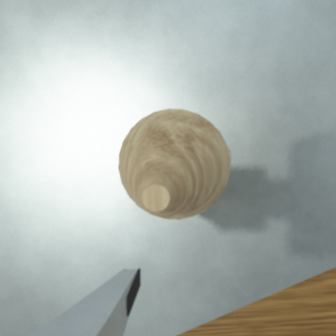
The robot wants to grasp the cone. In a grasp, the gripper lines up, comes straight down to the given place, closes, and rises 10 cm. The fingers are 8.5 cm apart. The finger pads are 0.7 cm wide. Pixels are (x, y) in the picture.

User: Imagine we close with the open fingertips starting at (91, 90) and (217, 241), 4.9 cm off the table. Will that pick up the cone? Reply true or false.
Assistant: true
